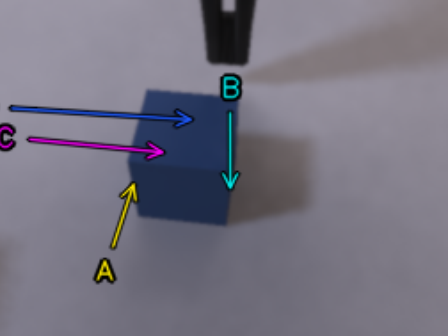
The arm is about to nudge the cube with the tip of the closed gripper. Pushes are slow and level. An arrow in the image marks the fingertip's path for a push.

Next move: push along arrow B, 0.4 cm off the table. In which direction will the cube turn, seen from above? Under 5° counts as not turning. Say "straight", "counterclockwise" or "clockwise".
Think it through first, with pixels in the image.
The push goes from (230, 112) to (230, 187).
In the image, it goes mostly down.
The center of mass is at (187, 158). Projected to the push's height, it's at (188, 178).
The push's line passes right of the center of mass.
Pushing down, right of the center of mass, turns it clockwise.
Answer: clockwise
